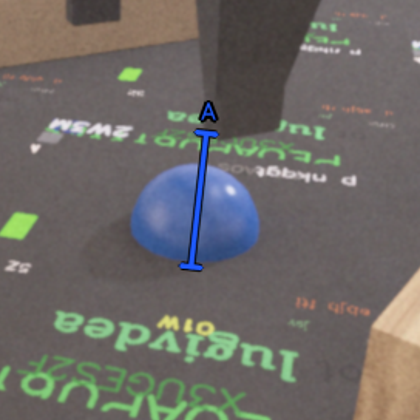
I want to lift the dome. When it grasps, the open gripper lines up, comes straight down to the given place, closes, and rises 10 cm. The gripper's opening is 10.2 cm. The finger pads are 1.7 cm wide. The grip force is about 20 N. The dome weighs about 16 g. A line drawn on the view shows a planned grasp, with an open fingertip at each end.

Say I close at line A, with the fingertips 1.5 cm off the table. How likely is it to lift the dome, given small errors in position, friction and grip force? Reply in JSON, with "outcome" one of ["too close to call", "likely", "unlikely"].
{"outcome": "unlikely"}
